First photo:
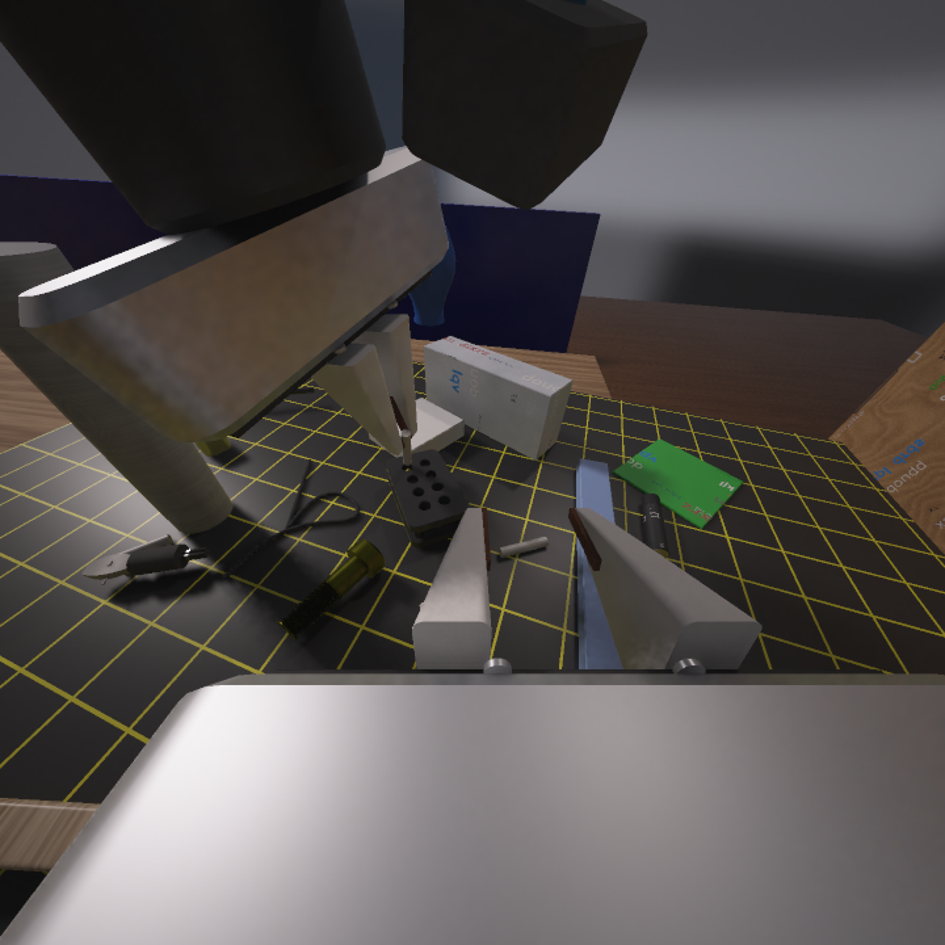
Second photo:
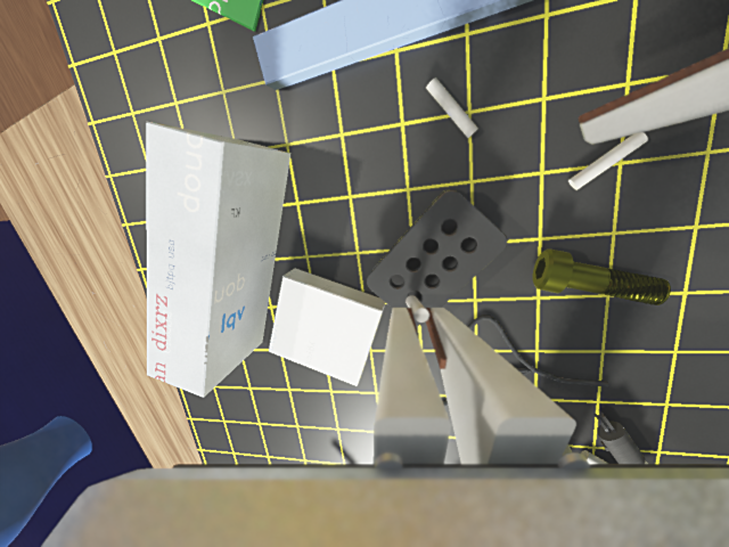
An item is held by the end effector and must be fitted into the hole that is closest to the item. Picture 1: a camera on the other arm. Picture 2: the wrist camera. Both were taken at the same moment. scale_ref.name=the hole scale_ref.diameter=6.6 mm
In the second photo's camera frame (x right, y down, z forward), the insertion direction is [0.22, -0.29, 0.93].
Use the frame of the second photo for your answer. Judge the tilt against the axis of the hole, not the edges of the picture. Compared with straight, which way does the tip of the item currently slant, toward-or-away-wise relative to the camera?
Away from the camera
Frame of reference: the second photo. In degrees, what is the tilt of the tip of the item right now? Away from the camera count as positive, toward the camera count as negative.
+13°
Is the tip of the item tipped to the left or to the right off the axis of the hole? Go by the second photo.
Left
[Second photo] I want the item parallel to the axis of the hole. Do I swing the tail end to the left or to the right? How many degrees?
Left, 10 degrees
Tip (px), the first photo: x=407, y=461
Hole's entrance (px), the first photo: x=407, y=467
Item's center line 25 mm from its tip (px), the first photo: x=405, y=436
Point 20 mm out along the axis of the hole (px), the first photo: x=404, y=441
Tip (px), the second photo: x=411, y=301
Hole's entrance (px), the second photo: x=415, y=297
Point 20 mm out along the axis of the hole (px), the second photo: x=411, y=315
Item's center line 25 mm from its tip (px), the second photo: x=420, y=313
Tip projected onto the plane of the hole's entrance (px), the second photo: x=412, y=298
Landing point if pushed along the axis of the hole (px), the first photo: x=407, y=465
